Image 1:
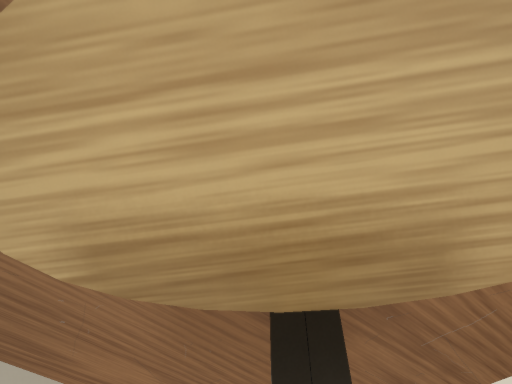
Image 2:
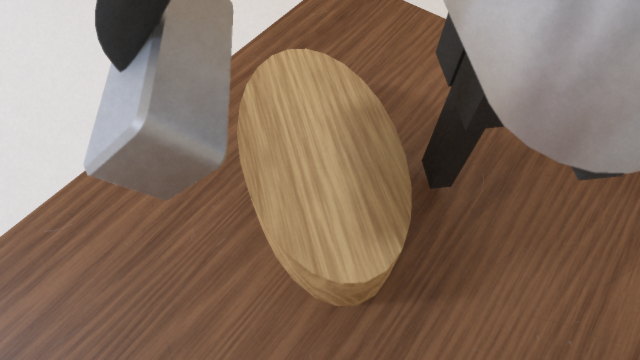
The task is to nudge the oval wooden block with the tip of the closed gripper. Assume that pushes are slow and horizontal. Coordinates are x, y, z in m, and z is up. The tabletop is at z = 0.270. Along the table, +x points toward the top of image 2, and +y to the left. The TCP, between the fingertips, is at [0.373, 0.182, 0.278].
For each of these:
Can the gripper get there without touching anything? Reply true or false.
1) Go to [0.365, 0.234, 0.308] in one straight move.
false
